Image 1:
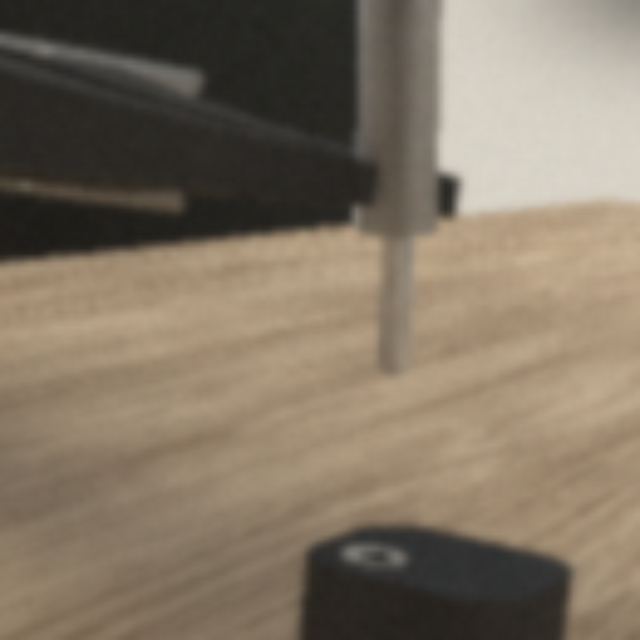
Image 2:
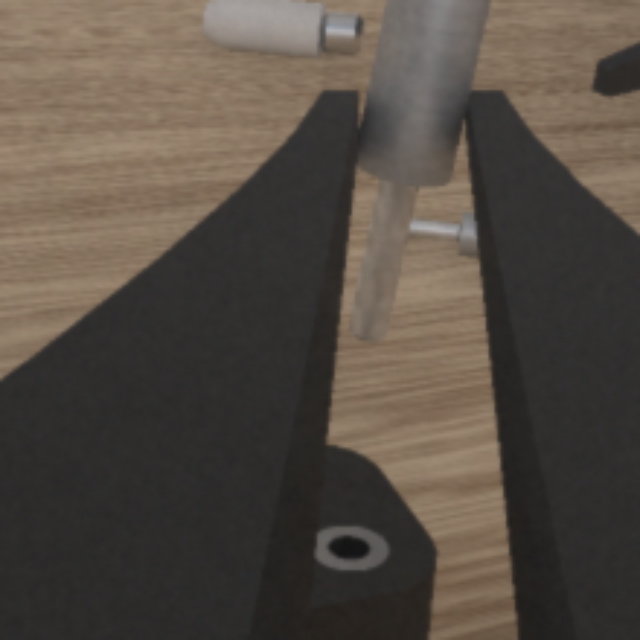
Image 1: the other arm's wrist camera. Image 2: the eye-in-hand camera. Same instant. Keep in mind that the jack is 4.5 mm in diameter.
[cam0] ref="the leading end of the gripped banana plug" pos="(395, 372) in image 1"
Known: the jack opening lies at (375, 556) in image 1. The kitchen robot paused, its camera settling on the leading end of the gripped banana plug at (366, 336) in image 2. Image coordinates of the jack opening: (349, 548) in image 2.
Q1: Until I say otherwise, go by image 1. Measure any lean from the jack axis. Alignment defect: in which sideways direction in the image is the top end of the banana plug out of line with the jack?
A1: Left
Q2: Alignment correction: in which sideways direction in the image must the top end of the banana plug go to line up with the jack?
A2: Right
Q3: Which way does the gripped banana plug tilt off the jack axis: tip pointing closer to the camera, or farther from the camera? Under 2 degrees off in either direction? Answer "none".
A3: farther
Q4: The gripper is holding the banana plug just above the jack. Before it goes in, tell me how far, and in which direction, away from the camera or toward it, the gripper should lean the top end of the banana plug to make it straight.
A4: 5 degrees, away from the camera
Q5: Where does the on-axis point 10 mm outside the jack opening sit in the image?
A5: (383, 481)
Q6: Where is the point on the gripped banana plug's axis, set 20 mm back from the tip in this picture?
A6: (397, 214)
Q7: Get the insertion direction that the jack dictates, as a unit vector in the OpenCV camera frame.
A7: [-0.10, 0.96, 0.24]
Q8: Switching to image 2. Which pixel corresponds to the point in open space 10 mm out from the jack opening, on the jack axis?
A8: (356, 462)
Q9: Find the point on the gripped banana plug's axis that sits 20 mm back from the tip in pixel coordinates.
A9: (406, 150)
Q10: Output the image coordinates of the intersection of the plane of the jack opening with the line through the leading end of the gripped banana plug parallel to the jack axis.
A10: (349, 548)
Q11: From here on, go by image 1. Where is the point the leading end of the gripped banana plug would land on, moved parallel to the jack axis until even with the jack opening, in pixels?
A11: (375, 556)
